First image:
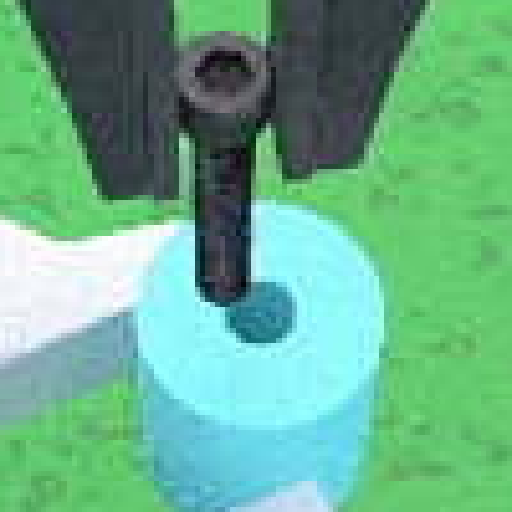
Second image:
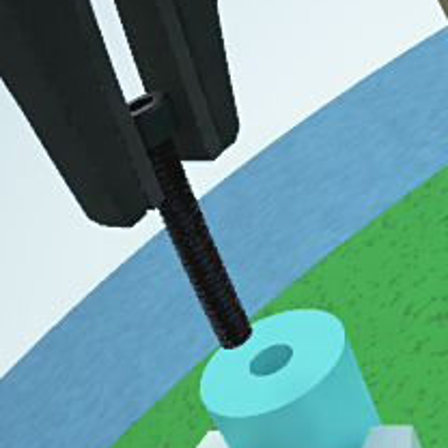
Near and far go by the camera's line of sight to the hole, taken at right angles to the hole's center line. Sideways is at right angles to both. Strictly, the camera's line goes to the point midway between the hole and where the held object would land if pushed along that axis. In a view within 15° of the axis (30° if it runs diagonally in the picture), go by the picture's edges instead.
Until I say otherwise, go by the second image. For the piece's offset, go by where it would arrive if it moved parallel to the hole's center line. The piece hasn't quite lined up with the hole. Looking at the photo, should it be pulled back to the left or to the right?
It should be pulled back to the right.
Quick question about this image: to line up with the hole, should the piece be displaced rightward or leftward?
It should be displaced rightward.
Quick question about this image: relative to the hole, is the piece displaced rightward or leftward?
It's displaced leftward.
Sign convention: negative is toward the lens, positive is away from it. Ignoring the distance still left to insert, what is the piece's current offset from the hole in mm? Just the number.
-1.4
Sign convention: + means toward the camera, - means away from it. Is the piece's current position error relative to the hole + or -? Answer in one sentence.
The error is +.
